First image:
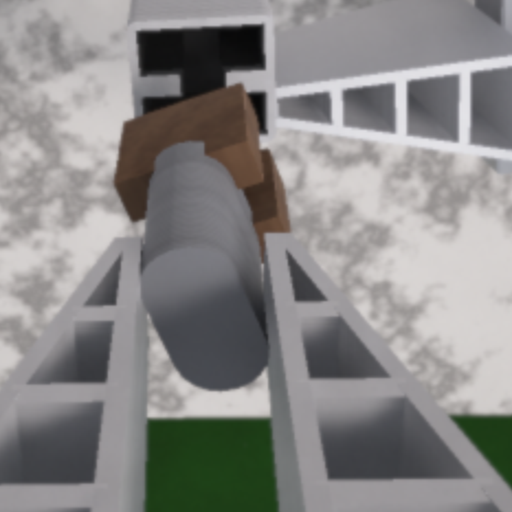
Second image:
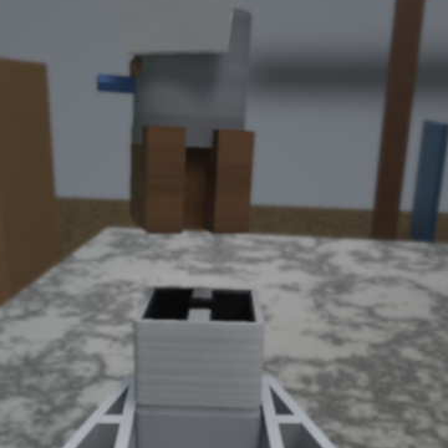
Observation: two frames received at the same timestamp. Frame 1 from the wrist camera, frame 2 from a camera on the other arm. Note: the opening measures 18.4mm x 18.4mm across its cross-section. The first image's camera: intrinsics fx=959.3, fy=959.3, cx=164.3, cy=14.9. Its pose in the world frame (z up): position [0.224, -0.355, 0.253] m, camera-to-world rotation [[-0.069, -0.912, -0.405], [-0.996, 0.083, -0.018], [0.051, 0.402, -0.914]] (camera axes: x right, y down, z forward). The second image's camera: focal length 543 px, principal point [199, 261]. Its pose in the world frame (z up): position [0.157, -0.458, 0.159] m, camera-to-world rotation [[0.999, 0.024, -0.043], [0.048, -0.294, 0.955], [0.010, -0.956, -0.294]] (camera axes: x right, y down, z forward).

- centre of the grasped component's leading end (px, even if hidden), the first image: [204, 150]
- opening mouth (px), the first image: [203, 83]
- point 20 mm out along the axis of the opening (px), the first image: [205, 153]
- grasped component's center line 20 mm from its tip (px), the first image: [204, 232]
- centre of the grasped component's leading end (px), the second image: [185, 226]
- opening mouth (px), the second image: [201, 303]
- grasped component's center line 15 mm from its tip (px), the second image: [188, 141]
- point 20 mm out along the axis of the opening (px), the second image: [202, 196]
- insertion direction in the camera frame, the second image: [-0.01, 0.97, 0.23]
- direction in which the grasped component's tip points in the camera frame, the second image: [-0.05, 0.98, 0.21]
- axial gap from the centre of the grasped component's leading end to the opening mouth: 14.6 mm
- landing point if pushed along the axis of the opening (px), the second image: [184, 302]
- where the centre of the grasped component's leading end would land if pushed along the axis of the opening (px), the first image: [203, 100]
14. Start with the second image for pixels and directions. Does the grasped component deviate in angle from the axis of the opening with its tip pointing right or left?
left
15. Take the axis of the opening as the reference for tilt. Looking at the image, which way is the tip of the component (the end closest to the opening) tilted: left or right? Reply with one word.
left
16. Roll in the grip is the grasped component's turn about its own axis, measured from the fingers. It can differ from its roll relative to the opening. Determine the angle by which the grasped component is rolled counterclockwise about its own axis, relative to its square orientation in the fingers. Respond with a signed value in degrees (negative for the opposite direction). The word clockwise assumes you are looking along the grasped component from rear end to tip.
+20
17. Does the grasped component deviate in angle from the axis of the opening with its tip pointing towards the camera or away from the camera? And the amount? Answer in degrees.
1° towards
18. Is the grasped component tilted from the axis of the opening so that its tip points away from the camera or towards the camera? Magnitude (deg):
1° towards
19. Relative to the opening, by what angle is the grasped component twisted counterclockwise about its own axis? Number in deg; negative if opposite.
+18
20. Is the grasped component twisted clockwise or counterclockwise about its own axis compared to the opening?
counterclockwise
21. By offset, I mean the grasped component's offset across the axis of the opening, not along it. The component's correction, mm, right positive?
3.0 mm
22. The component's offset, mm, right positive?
-3.0 mm
